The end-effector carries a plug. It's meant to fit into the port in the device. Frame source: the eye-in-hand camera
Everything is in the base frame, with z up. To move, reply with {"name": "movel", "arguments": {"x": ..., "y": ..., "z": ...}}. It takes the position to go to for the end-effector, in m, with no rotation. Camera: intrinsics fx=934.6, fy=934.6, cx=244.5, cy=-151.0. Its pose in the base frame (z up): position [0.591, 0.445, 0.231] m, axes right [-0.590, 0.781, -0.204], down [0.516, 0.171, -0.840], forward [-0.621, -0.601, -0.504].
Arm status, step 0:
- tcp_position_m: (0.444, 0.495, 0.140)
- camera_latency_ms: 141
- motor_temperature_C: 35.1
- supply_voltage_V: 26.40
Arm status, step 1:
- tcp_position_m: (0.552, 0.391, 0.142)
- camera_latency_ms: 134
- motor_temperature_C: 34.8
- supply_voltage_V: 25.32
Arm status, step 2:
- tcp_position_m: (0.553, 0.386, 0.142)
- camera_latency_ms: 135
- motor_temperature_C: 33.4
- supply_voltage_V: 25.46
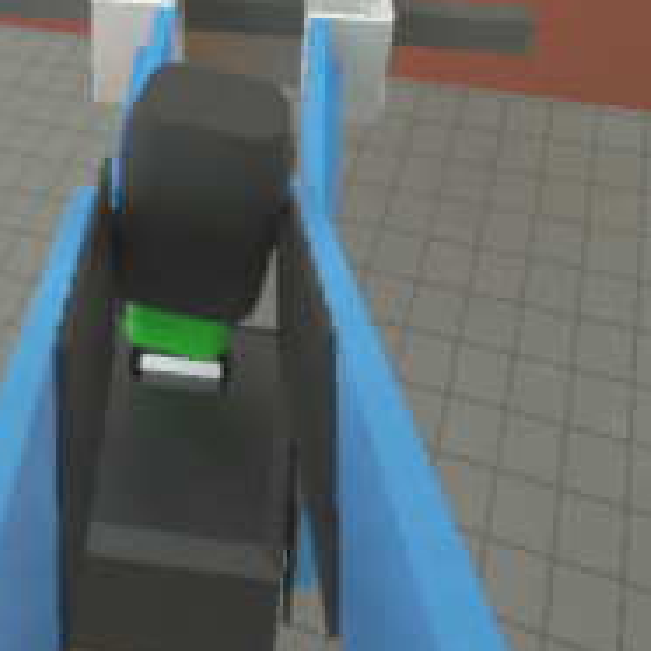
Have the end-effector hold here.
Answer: {"name": "movel", "arguments": {"x": 0.553, "y": 0.386, "z": 0.142}}
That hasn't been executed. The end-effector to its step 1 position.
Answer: {"name": "movel", "arguments": {"x": 0.552, "y": 0.391, "z": 0.142}}
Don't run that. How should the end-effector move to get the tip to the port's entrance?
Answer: {"name": "movel", "arguments": {"x": 0.554, "y": 0.387, "z": 0.138}}
